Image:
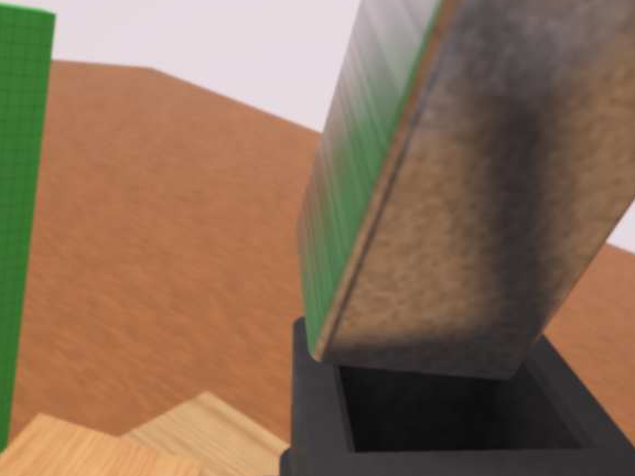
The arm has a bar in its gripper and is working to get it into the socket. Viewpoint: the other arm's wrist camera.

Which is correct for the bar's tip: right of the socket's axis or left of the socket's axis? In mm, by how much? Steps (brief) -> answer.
Tip at [396, 293], socket at [442, 379]
Gap along the axis ≈ 9.7 mm
Pushed straight in, it lands at [389, 375]
Its miss has a component of 52.5 px left
Scale that way ≈ 9.57 px/mm
Offset = 52.5 / 9.57 = 5.5 mm
So: left, 5.5 mm
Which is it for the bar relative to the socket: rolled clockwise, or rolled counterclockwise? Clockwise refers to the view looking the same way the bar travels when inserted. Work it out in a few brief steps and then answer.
Across its tip, its midline runs from [301, 282] to [486, 304]
Matched to the socket, that would run from [300, 278] to [488, 308]
So it's rolled about 4° counterclockwise
So: counterclockwise
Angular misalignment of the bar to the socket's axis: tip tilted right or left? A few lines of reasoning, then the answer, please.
Tip at [396, 293]
20 mm back along its center line: [474, 122]
If it were straight, that would be at [414, 92]
The difference has a component of 63.4 px right
At about 11.88 px/mm, that's 63.4 / 11.88 = 5.3 mm
Its rear end leans asin(5.3 / 20) = 15° that way, so its tip points left
So: left
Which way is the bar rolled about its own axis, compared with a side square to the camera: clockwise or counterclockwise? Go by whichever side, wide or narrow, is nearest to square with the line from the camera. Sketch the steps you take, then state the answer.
Across its tip, its midline runs from [301, 282] to [486, 304]
Square to the camera, that would run from [308, 253] to [490, 335]
So it's rolled about 27° counterclockwise
So: counterclockwise
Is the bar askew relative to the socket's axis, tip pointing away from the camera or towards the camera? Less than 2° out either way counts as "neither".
away
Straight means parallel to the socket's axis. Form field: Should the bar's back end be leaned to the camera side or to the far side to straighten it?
The back end should be leaned 15° to the far side.
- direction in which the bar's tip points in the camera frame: [-0.22, 0.74, 0.64]
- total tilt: 22°
